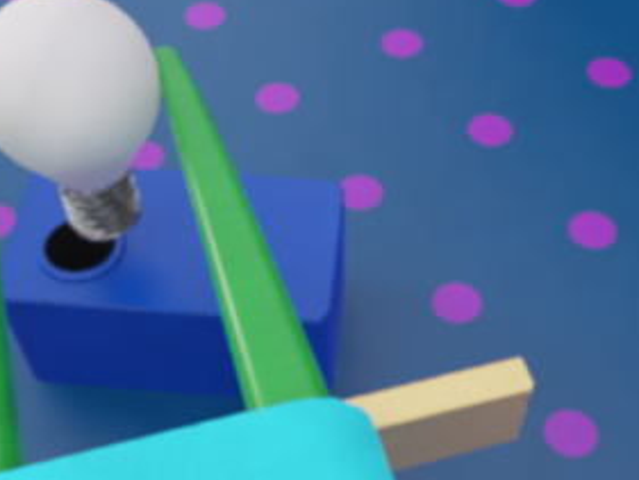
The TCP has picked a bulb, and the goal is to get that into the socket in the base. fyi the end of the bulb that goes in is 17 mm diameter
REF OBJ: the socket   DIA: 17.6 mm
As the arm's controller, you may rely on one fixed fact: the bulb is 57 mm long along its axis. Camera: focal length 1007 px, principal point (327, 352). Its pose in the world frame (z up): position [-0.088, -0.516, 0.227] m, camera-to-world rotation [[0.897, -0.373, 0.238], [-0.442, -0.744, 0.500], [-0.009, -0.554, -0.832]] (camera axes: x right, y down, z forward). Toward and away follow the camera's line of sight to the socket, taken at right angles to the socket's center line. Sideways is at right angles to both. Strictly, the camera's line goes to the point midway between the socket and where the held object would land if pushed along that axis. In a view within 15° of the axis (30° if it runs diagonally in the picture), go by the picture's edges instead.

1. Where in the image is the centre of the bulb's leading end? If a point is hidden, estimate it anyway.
(106, 214)

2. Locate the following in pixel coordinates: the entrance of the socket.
(80, 244)

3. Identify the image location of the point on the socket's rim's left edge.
(44, 254)

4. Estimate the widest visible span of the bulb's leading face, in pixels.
67 px

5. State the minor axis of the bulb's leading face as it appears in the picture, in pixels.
49 px

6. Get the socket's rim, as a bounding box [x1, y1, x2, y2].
[43, 217, 116, 272]

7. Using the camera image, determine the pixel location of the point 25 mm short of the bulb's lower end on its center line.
(82, 135)

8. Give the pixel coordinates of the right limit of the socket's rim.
(115, 234)

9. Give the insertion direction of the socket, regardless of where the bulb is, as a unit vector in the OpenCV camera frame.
[0.01, 0.55, 0.83]

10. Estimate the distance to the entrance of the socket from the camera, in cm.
25.4 cm

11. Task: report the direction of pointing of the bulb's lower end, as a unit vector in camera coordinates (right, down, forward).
[0.02, 0.55, 0.83]

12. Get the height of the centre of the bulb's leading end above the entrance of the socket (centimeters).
1.18 cm

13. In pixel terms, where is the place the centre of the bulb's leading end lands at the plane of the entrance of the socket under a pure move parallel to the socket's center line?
(115, 246)

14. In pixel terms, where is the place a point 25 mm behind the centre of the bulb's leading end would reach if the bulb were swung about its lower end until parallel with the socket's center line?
(83, 135)

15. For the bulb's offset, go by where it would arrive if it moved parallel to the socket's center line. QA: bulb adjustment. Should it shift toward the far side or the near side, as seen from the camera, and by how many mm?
Far side, 3.8 mm

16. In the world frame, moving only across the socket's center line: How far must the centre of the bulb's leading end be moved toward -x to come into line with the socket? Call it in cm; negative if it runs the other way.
0.75

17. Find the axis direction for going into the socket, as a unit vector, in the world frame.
[0.00, 0.00, -1.00]

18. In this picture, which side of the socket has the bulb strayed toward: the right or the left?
It has strayed toward the right.

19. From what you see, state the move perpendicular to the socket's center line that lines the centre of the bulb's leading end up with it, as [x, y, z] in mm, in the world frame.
[-7.5, 4.6, 0.0]

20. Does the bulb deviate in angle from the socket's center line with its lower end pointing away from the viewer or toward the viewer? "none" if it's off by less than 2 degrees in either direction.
none

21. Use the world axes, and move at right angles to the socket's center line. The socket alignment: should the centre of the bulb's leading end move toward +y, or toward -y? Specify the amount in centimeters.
+y, 0.46 cm
